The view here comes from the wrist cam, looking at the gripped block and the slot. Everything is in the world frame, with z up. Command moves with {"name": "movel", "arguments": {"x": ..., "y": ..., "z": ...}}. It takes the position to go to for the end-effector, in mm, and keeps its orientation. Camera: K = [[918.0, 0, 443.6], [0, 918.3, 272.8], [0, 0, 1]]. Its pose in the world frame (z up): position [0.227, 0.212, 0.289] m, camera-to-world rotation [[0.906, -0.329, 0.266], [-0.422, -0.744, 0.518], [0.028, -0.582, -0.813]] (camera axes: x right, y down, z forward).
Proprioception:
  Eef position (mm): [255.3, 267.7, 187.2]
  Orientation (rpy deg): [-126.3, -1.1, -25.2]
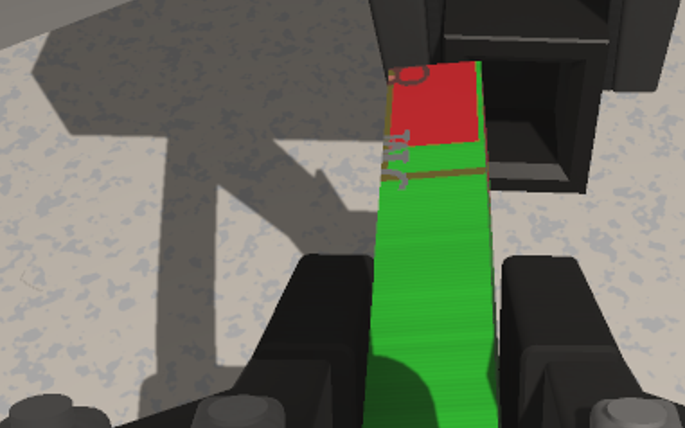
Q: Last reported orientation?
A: [-126.3, -1.1, -25.2]

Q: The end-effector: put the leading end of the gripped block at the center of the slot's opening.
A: {"name": "movel", "arguments": {"x": 268.1, "y": 263.6, "z": 184.8}}

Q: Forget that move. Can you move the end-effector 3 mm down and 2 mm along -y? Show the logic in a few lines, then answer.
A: Now at [255.3, 267.7, 187.2]
Move by [0.0, -2.0, -3.0]
x: 255.3 + 0.0 = 255.3
y: 267.7 - 2.0 = 265.7
z: 187.2 - 3.0 = 184.2
Final answer: {"name": "movel", "arguments": {"x": 255.3, "y": 265.7, "z": 184.2}}
